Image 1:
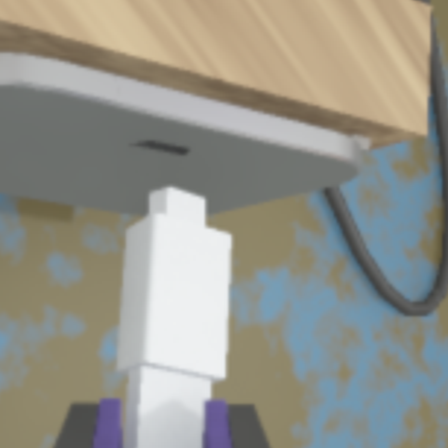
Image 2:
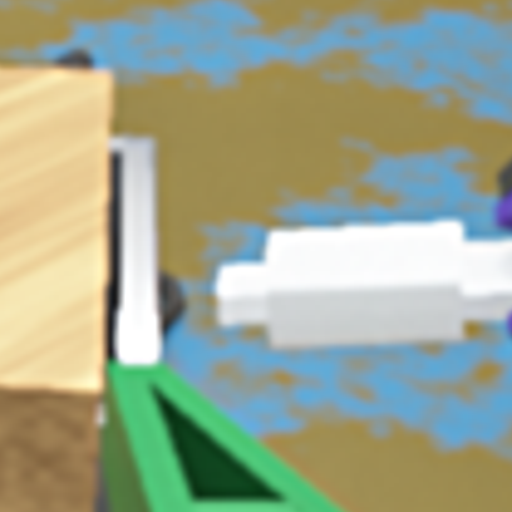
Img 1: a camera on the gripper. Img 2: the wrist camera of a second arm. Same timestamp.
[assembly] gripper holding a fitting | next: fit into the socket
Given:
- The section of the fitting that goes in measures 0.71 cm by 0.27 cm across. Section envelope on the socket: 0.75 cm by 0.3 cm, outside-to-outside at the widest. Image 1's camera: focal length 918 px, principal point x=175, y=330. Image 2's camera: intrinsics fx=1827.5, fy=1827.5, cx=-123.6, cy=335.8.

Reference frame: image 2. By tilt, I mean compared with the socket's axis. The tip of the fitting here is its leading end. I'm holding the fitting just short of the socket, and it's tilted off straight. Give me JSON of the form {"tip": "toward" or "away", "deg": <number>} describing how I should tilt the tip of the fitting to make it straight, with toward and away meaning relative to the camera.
{"tip": "toward", "deg": 11}
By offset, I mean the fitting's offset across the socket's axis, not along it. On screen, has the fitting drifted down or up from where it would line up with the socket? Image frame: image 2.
Up
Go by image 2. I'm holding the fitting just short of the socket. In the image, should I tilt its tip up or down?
Up
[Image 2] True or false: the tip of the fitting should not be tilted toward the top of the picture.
False
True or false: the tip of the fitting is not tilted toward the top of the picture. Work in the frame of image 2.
True
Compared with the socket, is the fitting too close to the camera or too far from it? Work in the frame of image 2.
Too close
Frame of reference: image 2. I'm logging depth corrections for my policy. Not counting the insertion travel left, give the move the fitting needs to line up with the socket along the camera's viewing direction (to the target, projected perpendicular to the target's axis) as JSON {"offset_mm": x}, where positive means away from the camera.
{"offset_mm": 1.6}
